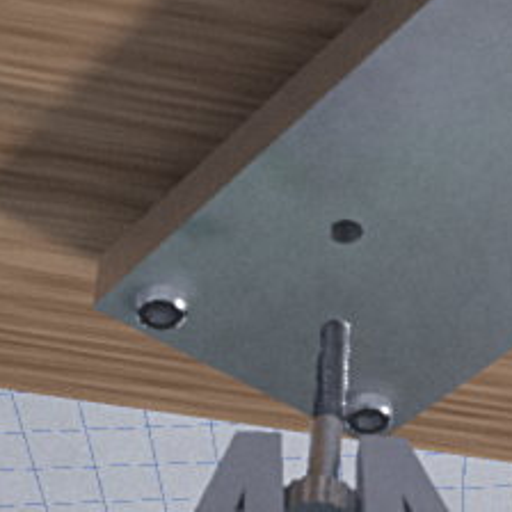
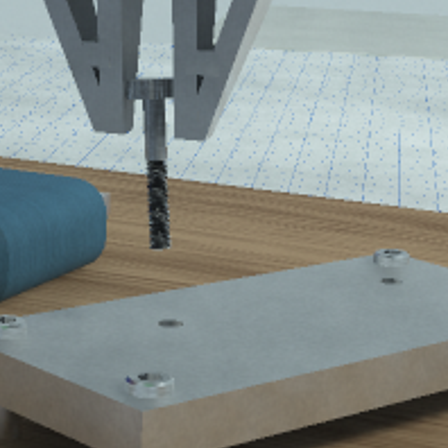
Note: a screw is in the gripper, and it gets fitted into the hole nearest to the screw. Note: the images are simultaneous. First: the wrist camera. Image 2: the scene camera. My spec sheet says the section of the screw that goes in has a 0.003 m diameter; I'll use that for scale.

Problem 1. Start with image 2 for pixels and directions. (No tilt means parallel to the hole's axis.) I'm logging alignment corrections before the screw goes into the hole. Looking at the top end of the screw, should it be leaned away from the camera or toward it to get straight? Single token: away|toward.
toward
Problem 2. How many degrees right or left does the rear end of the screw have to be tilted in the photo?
5° right.
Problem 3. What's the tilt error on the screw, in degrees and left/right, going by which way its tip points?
5° right
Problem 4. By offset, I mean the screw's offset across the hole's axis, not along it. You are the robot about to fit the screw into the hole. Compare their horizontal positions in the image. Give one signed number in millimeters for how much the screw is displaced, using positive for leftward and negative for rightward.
+1.7 mm
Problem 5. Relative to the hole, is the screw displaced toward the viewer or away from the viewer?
Toward the viewer
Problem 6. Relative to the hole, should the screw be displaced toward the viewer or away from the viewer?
Away from the viewer
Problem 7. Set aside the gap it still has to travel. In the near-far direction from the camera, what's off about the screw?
It's too near the camera.
